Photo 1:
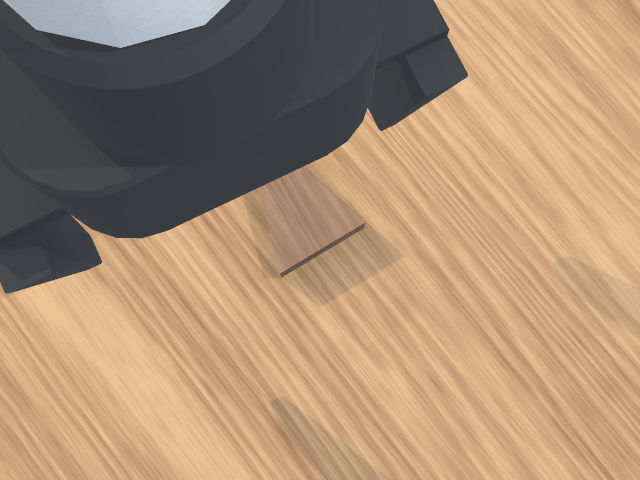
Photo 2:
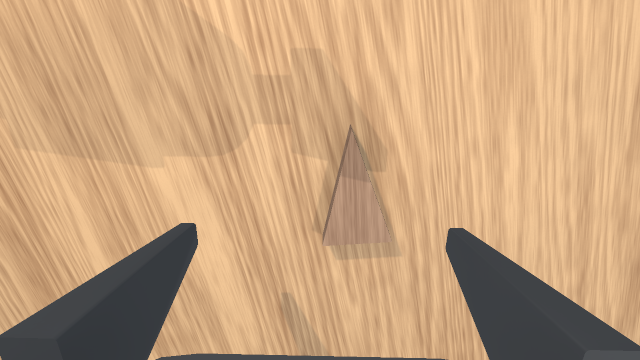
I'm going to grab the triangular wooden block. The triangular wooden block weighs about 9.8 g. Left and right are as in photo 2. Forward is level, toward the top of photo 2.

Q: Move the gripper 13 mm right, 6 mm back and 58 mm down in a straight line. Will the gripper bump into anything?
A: Yes.
